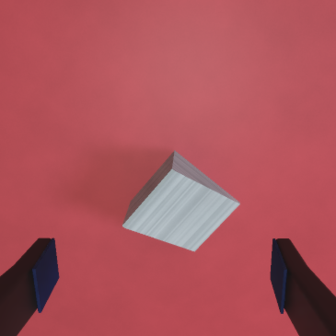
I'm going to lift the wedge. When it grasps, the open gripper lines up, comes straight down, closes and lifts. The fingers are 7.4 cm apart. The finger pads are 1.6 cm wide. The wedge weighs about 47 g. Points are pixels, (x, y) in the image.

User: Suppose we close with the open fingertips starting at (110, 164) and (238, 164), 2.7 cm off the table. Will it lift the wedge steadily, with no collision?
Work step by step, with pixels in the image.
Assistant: Way in: clear.
The fingers overlap it by 0.9 cm from their tips.
They meet a corner or a slope.
That's too steep for friction to hold.
Answer: No
